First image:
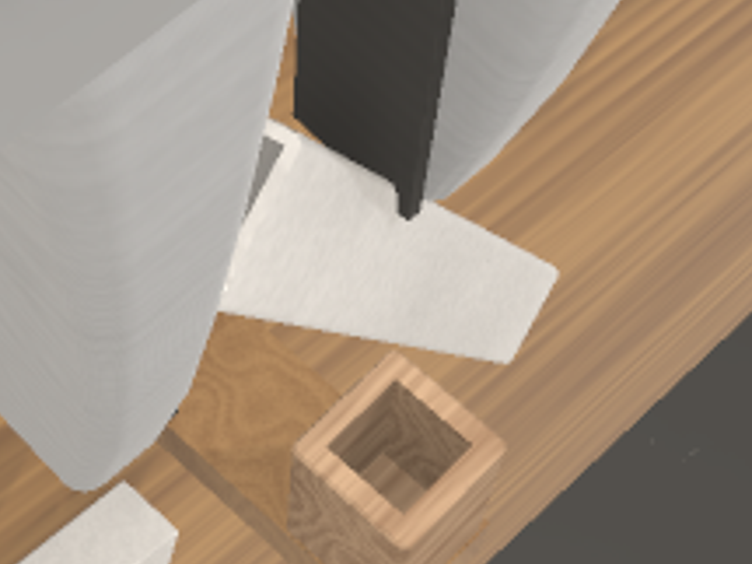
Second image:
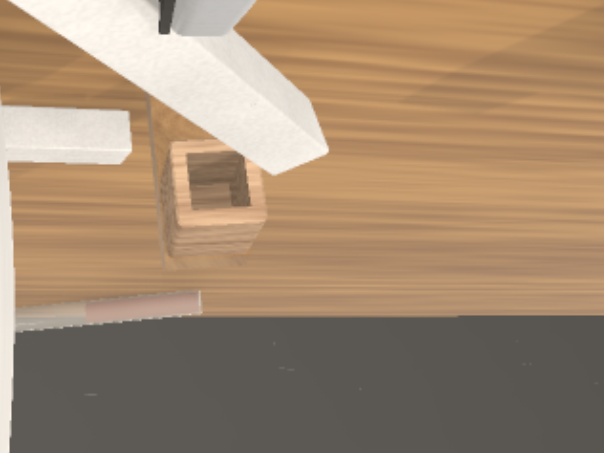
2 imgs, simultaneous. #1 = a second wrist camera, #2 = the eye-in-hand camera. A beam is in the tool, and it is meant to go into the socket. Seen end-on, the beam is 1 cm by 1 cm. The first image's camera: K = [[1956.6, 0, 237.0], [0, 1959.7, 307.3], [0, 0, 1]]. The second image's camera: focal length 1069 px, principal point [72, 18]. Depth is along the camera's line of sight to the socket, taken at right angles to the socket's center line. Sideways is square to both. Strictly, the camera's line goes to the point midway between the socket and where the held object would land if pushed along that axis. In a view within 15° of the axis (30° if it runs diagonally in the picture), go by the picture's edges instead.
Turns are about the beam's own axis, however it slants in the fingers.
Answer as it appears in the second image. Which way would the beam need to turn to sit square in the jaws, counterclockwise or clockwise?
Clockwise
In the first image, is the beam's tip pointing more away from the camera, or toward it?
Away
